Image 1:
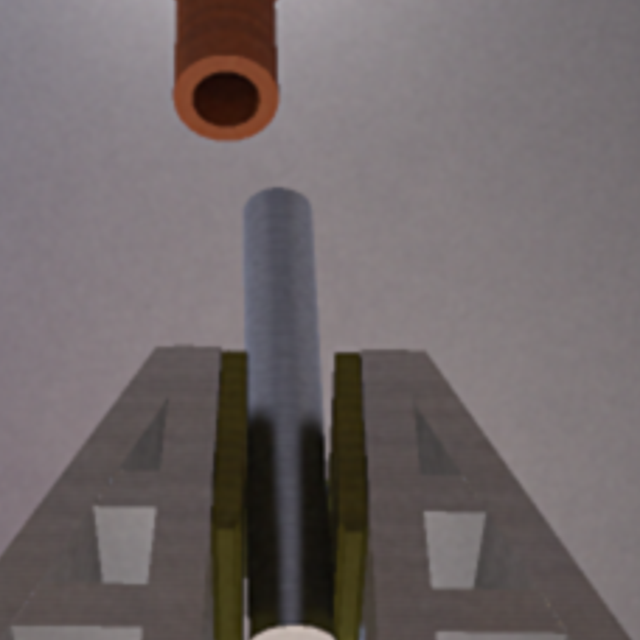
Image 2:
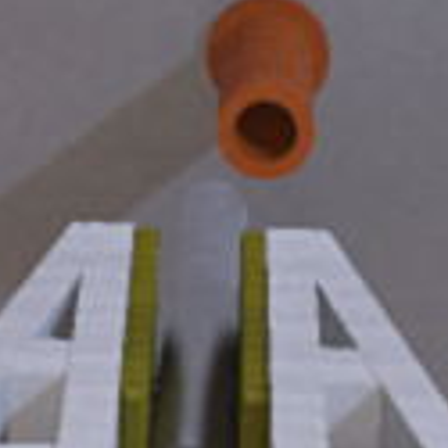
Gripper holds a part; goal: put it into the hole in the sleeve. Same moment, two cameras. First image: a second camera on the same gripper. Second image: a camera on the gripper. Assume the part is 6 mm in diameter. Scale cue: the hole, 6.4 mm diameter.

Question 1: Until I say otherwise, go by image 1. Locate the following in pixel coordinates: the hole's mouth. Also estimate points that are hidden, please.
[226, 99]
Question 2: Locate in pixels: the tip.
[277, 214]
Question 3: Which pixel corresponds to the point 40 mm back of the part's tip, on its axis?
[291, 616]
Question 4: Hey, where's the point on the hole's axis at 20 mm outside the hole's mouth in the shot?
[226, 252]
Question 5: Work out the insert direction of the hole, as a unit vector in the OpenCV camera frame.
[-0.03, -0.82, 0.57]
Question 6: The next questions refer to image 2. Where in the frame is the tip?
[213, 212]
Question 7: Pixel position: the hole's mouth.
[265, 131]
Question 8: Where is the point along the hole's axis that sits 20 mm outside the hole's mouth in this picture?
[262, 220]
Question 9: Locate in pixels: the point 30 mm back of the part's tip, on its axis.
[196, 390]
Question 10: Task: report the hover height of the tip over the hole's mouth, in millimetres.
17 mm
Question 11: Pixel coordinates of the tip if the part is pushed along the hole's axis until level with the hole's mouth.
[221, 140]
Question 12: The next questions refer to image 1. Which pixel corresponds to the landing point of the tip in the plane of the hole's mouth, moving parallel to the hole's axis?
[273, 90]
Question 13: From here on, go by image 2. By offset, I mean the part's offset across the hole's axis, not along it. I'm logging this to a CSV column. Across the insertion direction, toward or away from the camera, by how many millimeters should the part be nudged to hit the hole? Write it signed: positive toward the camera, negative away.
1
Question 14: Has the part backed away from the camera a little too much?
Yes
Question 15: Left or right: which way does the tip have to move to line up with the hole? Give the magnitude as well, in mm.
right, 4 mm
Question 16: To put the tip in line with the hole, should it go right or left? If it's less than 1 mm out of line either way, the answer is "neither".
right
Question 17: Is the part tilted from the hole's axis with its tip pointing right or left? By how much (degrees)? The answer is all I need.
0.0 degrees
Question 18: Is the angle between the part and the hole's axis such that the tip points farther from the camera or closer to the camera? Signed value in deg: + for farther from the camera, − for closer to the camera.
0.0
